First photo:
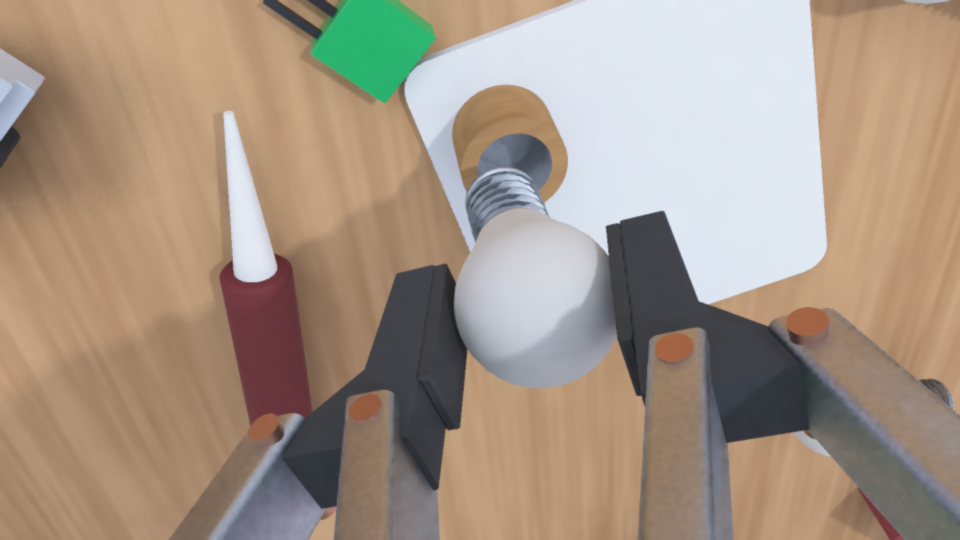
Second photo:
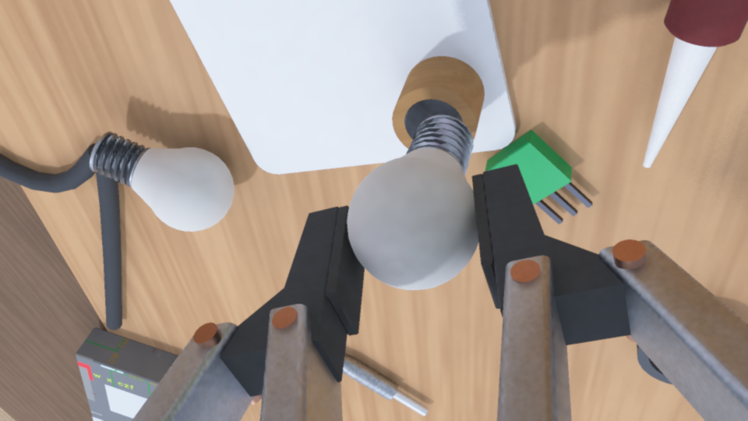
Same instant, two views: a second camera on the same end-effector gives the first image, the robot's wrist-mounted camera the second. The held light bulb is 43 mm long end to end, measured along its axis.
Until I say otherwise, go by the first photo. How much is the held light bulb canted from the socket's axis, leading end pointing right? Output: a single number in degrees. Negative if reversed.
-1
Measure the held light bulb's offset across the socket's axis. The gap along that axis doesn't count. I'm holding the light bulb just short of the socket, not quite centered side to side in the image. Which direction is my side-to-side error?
Leftward.
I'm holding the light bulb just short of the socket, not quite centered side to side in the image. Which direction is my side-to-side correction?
Rightward.
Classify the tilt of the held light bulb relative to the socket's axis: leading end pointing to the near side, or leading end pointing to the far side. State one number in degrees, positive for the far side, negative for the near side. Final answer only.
-2
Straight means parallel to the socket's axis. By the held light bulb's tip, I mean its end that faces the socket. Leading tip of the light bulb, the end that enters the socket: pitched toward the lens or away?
Toward the lens
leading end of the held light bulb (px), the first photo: (500, 197)
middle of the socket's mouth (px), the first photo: (514, 167)
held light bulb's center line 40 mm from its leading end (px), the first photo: (553, 346)
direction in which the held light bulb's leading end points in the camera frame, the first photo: [-0.17, -0.62, 0.77]
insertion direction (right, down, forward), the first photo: [-0.14, -0.59, 0.79]
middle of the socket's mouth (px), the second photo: (433, 124)
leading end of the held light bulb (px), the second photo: (444, 139)
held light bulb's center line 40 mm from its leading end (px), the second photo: (401, 257)
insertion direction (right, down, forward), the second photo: [0.25, -0.66, 0.71]
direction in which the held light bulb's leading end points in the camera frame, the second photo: [0.28, -0.63, 0.73]
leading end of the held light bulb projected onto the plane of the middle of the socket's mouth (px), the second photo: (450, 121)
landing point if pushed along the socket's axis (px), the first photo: (494, 177)
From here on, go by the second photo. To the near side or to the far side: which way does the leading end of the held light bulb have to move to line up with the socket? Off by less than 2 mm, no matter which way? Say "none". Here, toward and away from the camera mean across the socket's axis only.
far side
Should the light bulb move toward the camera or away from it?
away
